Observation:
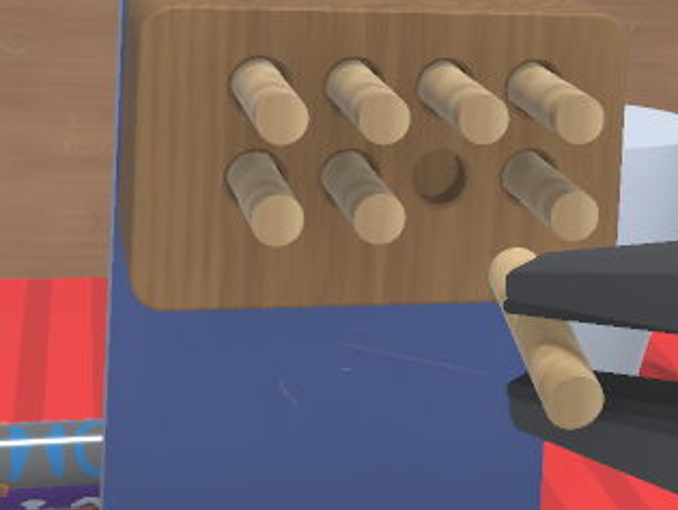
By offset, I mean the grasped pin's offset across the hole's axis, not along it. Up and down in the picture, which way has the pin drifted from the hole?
Down

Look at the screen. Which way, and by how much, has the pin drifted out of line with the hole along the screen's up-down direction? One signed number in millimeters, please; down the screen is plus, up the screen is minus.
+3.7 mm

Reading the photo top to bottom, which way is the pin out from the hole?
Toward the bottom

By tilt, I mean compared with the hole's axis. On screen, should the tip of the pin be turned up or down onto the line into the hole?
down

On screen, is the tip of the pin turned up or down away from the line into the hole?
up

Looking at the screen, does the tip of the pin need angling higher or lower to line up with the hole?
Lower

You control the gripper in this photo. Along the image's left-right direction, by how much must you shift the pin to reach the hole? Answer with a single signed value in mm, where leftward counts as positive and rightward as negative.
+1.4 mm

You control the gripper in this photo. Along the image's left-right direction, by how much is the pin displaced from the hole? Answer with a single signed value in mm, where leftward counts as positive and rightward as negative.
-1.4 mm

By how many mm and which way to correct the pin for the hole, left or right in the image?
1.4 mm left
